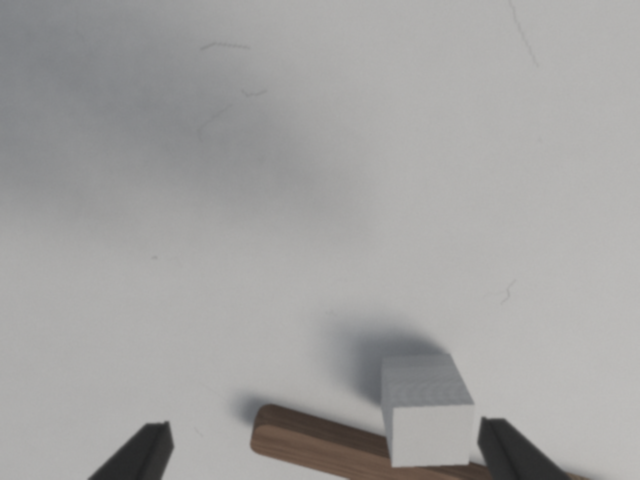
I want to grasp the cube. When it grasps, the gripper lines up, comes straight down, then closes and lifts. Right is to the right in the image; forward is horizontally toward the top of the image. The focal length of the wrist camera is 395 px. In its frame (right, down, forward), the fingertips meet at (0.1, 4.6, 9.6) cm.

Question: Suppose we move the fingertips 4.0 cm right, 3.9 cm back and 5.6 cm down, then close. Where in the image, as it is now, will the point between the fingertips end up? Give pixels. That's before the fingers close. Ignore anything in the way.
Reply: (420, 392)

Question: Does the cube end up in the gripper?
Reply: Yes

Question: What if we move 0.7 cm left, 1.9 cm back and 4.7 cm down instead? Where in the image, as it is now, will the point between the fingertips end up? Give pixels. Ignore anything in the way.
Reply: (305, 367)

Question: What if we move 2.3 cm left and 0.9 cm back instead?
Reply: (234, 459)

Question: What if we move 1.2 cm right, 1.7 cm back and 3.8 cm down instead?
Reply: (357, 380)
